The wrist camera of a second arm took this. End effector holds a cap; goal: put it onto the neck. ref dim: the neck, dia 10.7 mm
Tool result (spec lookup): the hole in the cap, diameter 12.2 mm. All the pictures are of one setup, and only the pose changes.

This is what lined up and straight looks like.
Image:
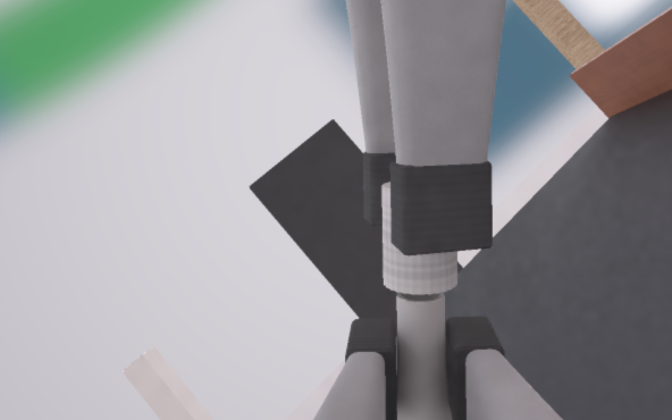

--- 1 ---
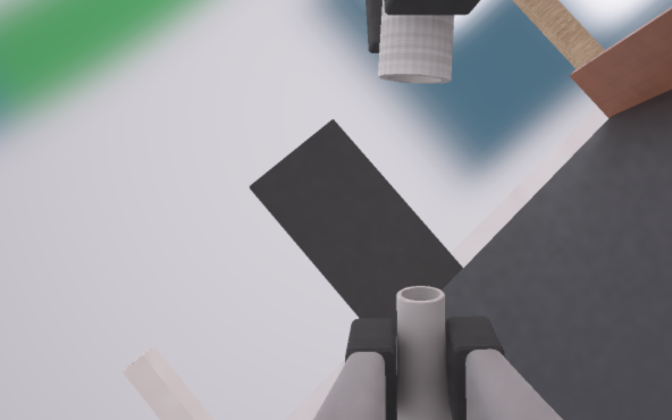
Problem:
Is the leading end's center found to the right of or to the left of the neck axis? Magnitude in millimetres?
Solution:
Left, 0.7 mm

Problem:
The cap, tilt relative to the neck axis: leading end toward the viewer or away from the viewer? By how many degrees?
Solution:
Toward, 4°

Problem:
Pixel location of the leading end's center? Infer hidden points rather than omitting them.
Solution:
(414, 79)

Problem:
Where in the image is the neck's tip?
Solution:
(420, 293)

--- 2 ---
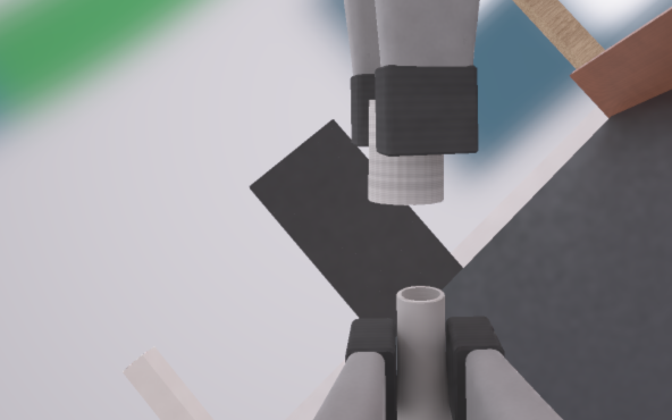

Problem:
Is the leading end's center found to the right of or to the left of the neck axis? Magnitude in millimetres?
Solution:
Left, 2.9 mm

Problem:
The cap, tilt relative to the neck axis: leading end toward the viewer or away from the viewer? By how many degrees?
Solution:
Toward, 2°

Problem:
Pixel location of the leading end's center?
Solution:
(406, 199)

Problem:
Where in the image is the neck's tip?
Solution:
(420, 293)

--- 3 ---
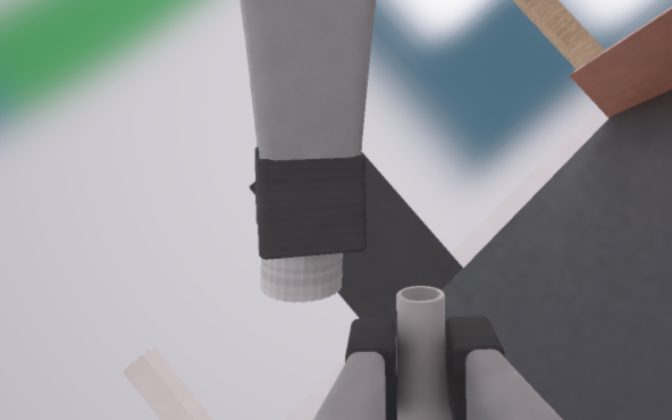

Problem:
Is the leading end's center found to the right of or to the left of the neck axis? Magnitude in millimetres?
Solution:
Left, 25.6 mm

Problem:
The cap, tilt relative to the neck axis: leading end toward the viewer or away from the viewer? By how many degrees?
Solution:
Away, 4°

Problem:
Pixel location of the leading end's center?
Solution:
(301, 285)

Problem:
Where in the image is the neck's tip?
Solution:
(420, 293)
